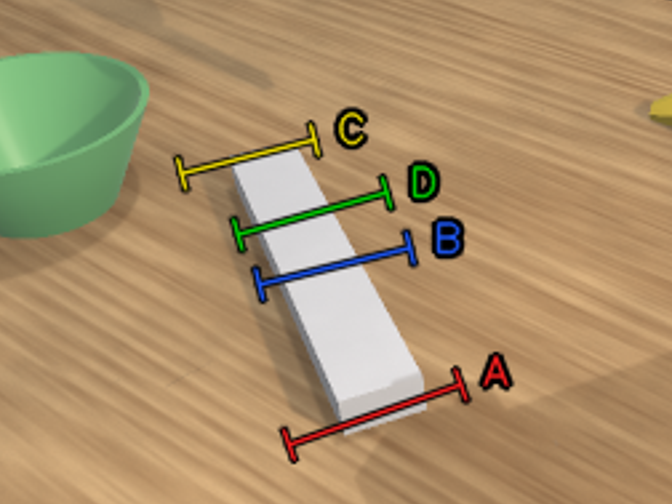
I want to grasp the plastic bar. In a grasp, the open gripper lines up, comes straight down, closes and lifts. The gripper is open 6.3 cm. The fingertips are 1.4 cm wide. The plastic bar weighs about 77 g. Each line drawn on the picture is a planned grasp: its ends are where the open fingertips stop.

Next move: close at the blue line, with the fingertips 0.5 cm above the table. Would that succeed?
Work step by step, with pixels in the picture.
Open fingertips: (259, 284) and (409, 248)
Way in: clear.
The fingers overlap it by 1.1 cm from their tips.
Width at the pads: 2.9 cm
Once gripped, the pads press on it head-on.
Weight: about 77 g
Center of mass: (315, 267), 0.3 cm horizontally from the middle of where it's gripped
The pads can hold that.
Answer: Yes
